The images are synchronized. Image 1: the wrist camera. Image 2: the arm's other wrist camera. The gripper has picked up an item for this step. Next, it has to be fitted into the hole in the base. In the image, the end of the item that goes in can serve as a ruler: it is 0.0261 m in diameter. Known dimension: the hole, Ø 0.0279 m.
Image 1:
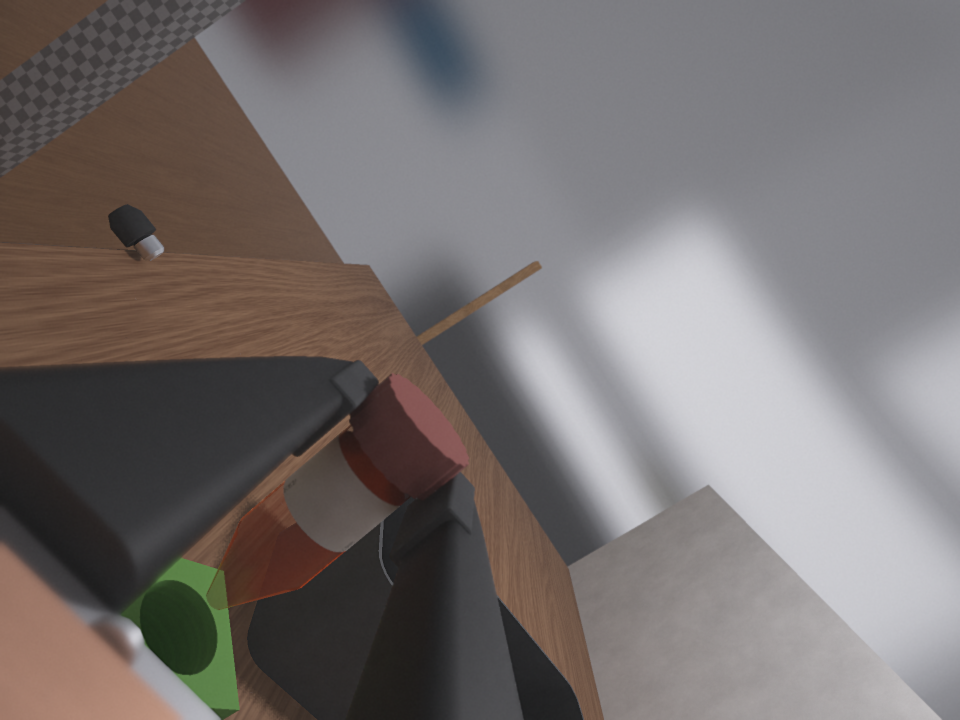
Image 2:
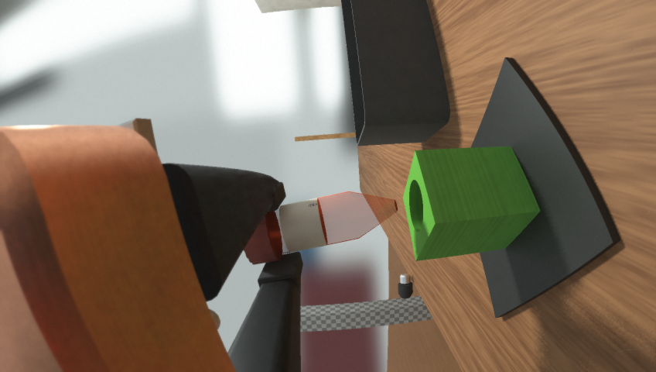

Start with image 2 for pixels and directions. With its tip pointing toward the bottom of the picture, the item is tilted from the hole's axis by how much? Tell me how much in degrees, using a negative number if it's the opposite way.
-8

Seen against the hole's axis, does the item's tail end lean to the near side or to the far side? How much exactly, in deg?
2 deg to the far side

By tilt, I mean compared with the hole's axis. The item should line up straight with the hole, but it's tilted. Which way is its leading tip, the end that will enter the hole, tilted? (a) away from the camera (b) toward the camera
b

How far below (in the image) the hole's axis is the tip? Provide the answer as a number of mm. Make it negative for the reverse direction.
-0.9

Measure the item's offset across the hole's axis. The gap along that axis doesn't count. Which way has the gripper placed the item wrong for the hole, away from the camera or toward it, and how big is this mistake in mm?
Away from the camera, 4.3 mm.

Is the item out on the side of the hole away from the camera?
Yes
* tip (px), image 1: (215, 599)
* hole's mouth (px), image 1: (180, 625)
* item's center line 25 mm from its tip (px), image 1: (278, 546)
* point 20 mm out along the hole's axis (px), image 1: (237, 590)
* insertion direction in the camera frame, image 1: [-0.84, 0.53, 0.09]
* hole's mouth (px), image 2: (415, 205)
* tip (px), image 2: (396, 205)
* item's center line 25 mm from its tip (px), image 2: (351, 215)
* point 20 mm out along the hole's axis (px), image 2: (379, 208)
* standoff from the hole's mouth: 9.9 mm
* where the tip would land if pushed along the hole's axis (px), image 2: (413, 204)
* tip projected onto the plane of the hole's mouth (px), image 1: (188, 616)
